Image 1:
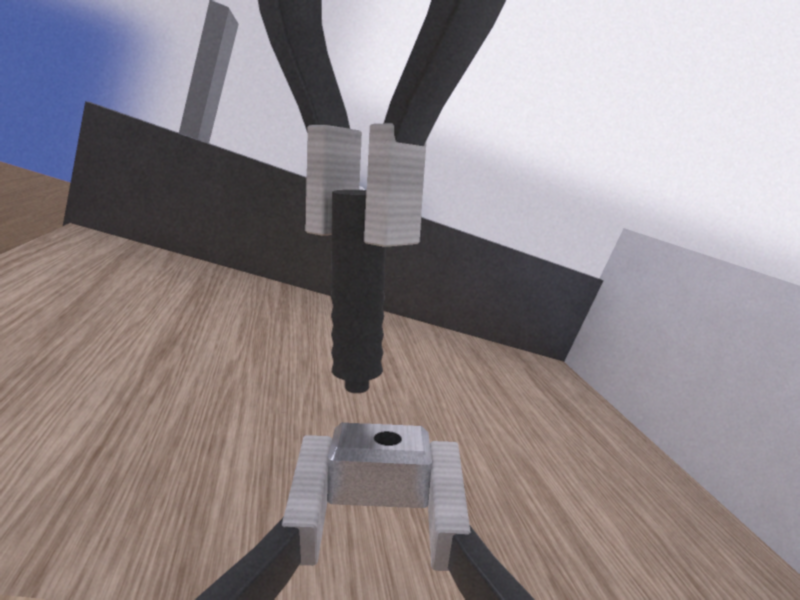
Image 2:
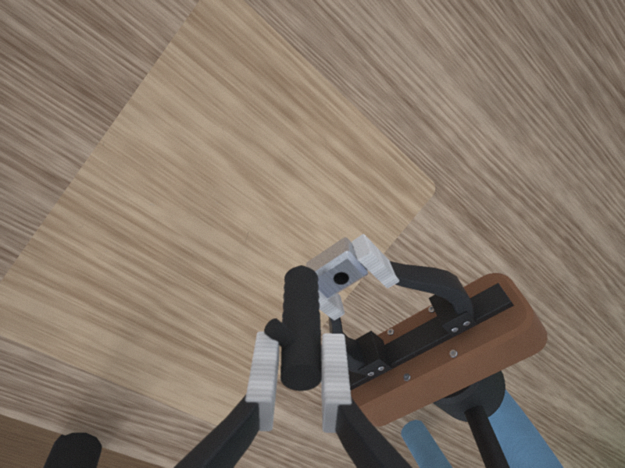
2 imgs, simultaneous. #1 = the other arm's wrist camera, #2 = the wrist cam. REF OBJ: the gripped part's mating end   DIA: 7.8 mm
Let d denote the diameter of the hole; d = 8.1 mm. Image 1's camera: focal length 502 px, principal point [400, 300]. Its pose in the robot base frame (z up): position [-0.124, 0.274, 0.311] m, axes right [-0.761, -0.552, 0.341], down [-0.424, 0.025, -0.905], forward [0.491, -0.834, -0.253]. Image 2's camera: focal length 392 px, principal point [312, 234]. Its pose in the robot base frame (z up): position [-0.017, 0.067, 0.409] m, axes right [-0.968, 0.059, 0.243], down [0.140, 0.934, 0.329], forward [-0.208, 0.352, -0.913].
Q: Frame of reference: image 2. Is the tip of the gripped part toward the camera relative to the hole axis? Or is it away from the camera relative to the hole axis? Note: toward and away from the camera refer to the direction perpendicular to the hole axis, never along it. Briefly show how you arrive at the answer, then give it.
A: Image 2: tip at [301, 271], hole at [341, 278]
Image 1: tip at [357, 387], hole at [387, 438]
Let g be the gap along the axis, d the offset away from image 2's camera, and s the offset to the right in image 2
s ≈ -19.6 mm
In image 2 it looks -5.5 mm out along the axis: 0.59 g + 0.8 d + 0.07 s = -5.5
In image 1 it looks 14.8 mm out along the axis: 0.87 g - 0.41 d - 0.29 s = 14.8
Solving: g = 6.0 mm, d = -9.6 mm
=> Toward
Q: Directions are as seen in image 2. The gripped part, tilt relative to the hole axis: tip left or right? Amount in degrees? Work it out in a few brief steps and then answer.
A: Tip at [301, 271]
50 mm back along its center line: [301, 354]
If it were straight, that would be at [298, 348]
The difference has a component of 1.9 px right
At about 2.68 px/mm, that's 1.9 / 2.68 = 0.7 mm
Its tail end leans asin(0.7 / 50) = 1° that way, so its tip points left
=> Left, 1 deg
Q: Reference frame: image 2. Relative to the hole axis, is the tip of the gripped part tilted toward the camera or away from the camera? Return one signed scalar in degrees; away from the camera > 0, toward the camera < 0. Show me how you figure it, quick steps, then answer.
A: Tip at [301, 271]
50 mm back along its center line: [301, 354]
If it were straight, that would be at [298, 348]
The difference has a component of 5.6 px away from the camera
At about 1.93 px/mm, that's 5.6 / 1.93 = 2.9 mm
Its tail end leans asin(2.9 / 50) = 3° that way, so its tip points toward the camera
=> -3
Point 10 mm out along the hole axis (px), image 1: [389, 405]
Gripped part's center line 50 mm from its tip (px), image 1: [358, 229]
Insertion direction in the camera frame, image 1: [-0.06, 0.97, 0.25]
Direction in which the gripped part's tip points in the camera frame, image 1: [-0.03, 0.95, 0.31]
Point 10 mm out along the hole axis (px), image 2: [342, 290]
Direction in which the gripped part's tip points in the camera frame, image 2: [-0.02, -0.54, 0.84]
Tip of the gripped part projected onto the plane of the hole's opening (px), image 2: [301, 264]
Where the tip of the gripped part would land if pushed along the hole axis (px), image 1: [356, 405]
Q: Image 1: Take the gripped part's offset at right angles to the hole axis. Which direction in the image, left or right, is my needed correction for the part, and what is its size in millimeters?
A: Right, 9.8 mm
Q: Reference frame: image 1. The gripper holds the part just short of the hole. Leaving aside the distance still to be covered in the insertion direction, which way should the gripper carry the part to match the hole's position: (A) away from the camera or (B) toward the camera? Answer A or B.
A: B
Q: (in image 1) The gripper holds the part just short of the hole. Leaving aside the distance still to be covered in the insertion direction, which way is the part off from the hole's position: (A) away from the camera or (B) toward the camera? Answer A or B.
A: A
